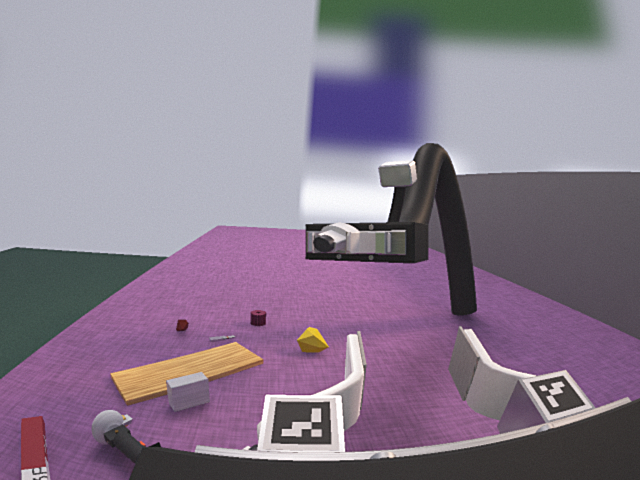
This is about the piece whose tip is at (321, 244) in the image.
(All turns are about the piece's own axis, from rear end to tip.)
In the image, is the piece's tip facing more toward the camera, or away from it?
Toward
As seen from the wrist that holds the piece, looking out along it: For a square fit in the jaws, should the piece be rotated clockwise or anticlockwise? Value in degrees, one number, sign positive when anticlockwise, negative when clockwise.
-23.6
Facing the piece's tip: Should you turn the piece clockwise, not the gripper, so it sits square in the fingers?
No
